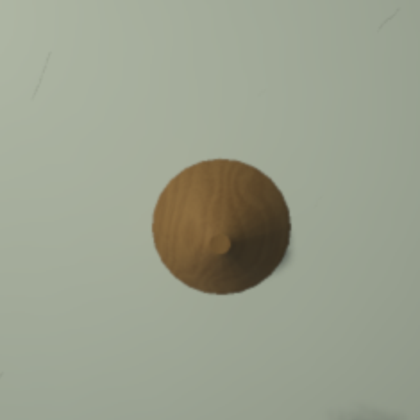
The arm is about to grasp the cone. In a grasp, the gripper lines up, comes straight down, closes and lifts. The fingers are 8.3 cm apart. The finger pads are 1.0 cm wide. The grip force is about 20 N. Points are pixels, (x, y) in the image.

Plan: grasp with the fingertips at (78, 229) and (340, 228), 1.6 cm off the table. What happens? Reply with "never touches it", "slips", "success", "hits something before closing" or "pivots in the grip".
slips
